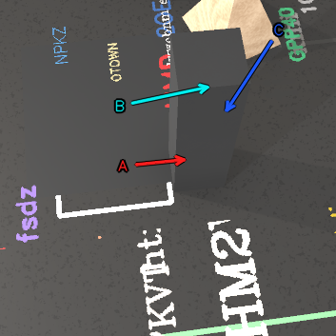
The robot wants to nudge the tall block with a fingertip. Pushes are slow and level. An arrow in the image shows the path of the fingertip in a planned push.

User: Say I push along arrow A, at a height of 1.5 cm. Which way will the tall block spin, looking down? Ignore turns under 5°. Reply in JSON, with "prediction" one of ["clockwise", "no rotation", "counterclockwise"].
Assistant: {"prediction": "no rotation"}
